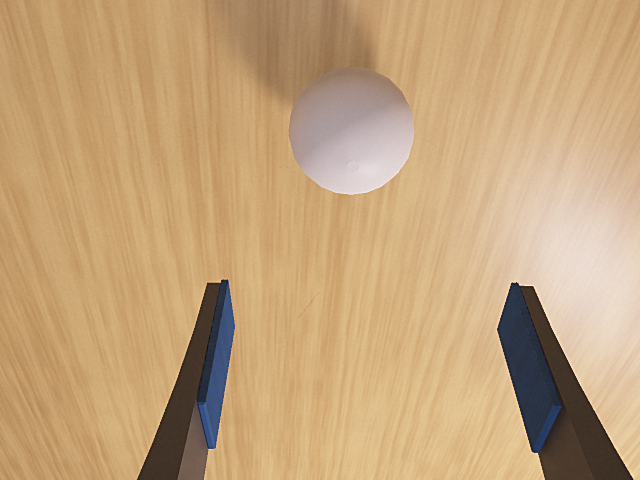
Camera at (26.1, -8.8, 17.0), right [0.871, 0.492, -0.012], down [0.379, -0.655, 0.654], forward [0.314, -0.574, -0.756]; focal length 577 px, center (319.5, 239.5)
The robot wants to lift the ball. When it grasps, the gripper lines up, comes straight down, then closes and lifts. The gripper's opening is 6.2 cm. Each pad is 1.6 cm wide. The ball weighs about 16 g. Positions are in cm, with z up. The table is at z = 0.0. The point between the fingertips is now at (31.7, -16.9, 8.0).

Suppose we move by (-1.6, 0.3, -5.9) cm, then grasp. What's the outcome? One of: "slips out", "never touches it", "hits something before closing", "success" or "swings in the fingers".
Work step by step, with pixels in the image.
Open fingertips: (213, 131) and (424, 133)
Their height above the table: 2.1 cm
Way in: clear.
The fingers overlap it by 1.6 cm from their tips.
Width at the pads: 3.6 cm
Once gripped, the pads press on it about 10° from head-on.
Weight: about 16 g
Center of mass: (351, 131), 0.1 cm horizontally from the middle of where it's gripped
The pads can hold that.
Answer: success

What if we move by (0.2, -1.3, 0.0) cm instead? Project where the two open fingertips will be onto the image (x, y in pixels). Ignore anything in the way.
(217, 338) and (472, 340)

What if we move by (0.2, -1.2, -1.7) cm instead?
(228, 285) and (464, 287)

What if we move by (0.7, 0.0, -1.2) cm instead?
(264, 276) and (513, 278)
